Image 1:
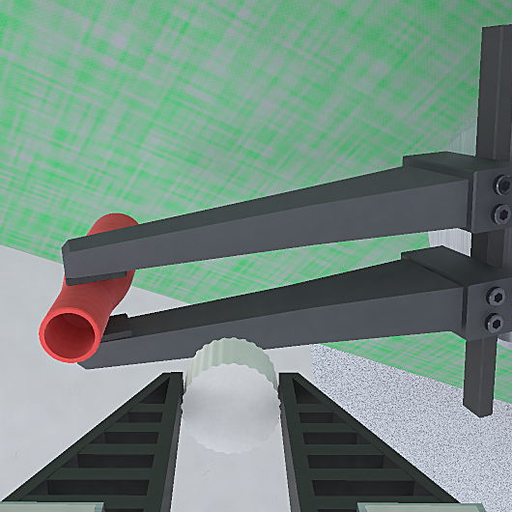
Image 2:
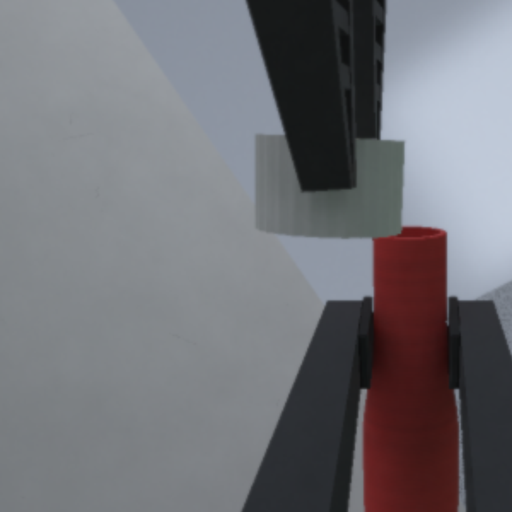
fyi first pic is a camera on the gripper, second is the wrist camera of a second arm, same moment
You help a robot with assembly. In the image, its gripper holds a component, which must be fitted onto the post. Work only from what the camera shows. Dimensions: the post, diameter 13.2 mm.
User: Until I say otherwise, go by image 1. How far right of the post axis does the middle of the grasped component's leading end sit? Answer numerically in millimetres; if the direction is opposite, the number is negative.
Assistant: 36

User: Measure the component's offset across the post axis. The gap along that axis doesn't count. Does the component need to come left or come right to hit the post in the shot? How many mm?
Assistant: Left, 36 mm

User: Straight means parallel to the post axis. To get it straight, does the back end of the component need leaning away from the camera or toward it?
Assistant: Away from the camera

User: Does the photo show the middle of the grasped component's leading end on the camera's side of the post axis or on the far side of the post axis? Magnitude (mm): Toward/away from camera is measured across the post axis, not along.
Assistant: 1 mm to the far side

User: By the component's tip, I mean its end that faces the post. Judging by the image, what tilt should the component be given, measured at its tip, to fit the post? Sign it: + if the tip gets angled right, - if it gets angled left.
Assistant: -4°

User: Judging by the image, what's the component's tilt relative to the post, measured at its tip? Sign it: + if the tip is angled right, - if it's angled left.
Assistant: 4°
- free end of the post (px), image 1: (69, 336)
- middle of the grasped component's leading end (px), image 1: (231, 379)
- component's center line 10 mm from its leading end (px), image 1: (230, 404)
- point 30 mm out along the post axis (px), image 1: (30, 416)
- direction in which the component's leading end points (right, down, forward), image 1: [0.00, -0.21, 0.98]
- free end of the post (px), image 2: (409, 231)
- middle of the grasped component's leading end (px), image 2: (329, 229)
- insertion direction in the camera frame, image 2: [0.00, 0.96, 0.28]
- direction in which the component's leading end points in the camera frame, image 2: [-0.05, 0.97, 0.23]
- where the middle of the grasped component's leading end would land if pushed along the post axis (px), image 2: (330, 273)
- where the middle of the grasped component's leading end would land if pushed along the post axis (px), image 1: (229, 365)
